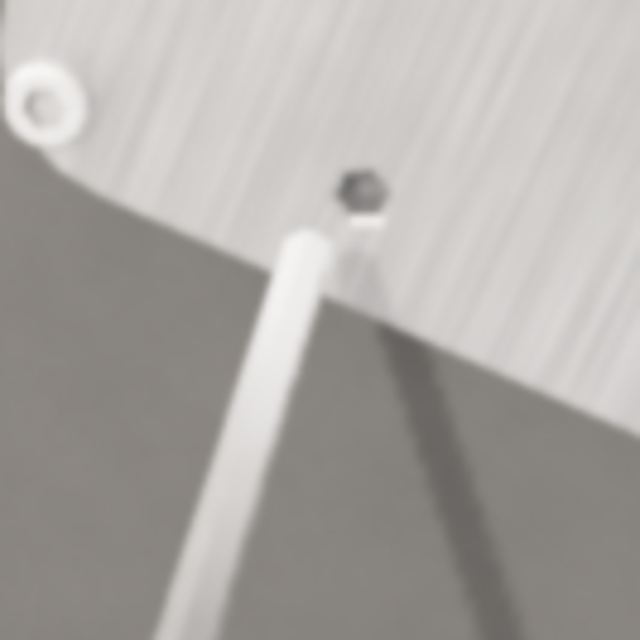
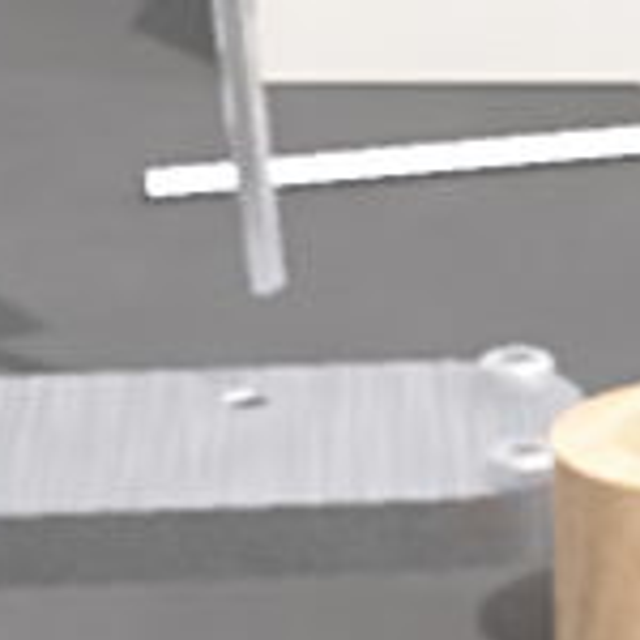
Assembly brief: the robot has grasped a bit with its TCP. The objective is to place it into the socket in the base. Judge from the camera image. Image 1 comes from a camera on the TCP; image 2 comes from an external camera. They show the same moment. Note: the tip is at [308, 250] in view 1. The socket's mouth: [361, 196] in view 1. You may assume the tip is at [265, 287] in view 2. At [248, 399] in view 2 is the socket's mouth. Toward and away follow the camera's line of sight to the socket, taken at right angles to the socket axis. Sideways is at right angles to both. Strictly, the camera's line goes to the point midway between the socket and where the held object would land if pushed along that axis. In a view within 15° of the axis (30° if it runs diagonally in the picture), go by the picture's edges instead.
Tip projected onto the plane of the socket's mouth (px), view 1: [336, 186]
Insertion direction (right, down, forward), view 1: [0.16, -0.30, 0.94]
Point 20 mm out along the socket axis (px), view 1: [302, 338]
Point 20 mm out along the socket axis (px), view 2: [235, 166]

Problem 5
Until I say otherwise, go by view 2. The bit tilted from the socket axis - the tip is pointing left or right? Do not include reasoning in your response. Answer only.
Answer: Right

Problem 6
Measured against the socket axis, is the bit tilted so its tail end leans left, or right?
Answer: Left
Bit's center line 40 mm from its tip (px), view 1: [200, 597]
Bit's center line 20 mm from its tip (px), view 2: [239, 52]

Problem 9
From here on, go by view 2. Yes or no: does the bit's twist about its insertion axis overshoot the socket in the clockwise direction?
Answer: No
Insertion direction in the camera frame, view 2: [0.02, 0.90, 0.44]
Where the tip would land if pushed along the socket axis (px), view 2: [271, 398]

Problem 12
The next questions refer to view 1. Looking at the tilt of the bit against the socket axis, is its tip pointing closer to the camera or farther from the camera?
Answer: Farther

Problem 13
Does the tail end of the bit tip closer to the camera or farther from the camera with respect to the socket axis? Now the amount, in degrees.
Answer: Closer, 2°
